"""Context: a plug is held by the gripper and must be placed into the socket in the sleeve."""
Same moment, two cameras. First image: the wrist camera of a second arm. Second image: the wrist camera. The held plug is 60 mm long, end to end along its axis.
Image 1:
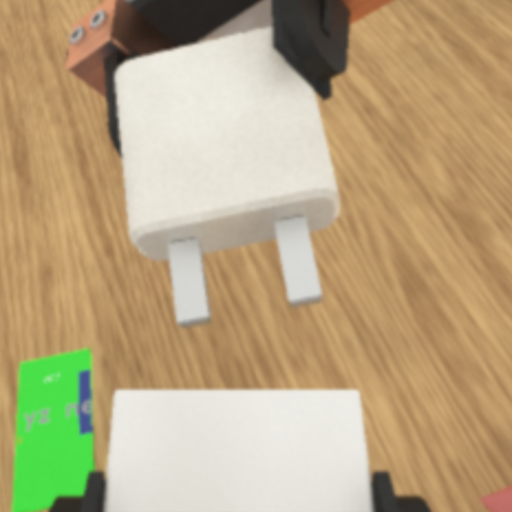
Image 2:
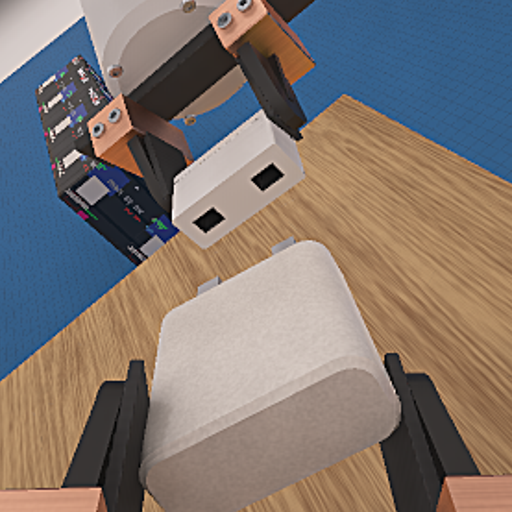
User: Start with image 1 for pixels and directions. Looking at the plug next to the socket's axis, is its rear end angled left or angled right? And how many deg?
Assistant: Left, 7 degrees
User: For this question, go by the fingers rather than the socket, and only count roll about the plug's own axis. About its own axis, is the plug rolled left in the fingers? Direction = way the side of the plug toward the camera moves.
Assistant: No
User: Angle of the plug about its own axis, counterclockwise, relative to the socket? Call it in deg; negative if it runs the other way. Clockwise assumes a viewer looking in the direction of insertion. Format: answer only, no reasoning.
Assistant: -11
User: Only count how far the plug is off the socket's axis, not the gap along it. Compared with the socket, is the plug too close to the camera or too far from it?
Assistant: Too far
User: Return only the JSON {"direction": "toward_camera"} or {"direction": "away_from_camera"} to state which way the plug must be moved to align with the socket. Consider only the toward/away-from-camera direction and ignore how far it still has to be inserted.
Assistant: {"direction": "toward_camera"}
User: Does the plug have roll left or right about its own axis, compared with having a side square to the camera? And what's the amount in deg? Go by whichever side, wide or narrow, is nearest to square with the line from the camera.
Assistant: Left, 5 degrees
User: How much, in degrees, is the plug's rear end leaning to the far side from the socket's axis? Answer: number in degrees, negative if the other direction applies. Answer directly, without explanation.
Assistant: -12
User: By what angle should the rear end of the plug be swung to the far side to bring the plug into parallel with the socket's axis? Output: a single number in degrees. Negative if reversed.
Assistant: 12
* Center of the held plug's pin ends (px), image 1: (250, 313)
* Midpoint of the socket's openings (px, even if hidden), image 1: (235, 407)
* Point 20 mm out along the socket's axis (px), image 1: (234, 304)
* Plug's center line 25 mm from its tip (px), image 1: (231, 200)
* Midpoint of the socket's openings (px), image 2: (237, 199)
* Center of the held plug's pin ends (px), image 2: (248, 266)
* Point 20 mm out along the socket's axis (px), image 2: (242, 244)
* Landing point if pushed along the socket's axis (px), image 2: (242, 217)
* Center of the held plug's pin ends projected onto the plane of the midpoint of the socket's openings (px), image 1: (253, 420)
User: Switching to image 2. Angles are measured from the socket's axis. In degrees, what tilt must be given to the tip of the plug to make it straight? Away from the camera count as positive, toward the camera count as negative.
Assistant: -14°
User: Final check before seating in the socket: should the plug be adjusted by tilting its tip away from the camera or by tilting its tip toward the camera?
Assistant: It should be adjusted by tilting its tip 14° toward the camera.
